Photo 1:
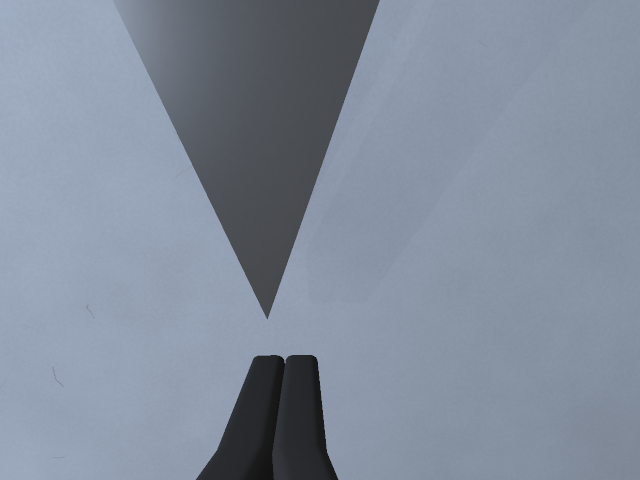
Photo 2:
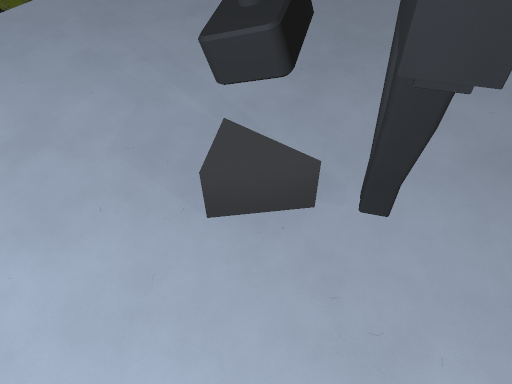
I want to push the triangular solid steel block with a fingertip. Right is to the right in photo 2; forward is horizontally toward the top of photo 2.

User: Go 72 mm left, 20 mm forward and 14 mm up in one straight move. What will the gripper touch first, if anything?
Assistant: The triangular solid steel block
